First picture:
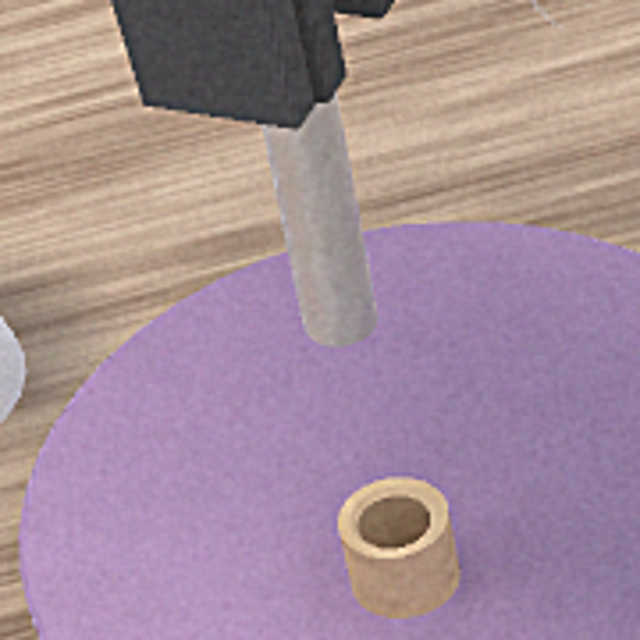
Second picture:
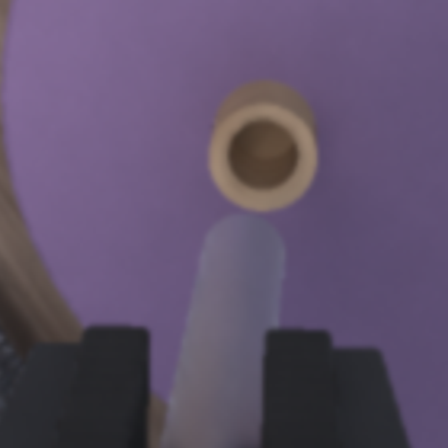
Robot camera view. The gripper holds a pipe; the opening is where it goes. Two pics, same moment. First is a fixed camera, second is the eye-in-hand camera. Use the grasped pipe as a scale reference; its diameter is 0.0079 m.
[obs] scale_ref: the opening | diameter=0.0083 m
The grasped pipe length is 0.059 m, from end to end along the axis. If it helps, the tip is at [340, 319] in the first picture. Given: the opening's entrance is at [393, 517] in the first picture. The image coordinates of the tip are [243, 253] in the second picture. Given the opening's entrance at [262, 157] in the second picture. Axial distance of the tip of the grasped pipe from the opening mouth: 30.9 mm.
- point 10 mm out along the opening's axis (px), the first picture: [379, 454]
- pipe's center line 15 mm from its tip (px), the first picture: [320, 214]
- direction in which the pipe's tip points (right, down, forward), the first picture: [0.04, 0.61, 0.79]
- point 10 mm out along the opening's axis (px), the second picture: [260, 186]
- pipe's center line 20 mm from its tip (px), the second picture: [228, 349]
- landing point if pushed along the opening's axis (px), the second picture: [253, 152]
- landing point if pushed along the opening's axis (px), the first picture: [384, 523]
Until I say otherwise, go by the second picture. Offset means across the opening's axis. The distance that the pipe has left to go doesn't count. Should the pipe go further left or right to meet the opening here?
right
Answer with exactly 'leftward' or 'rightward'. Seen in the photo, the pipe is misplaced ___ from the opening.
leftward
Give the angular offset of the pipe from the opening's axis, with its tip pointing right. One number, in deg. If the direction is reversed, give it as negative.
1.4
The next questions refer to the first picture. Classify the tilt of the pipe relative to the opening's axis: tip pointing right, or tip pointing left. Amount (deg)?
0.7° left
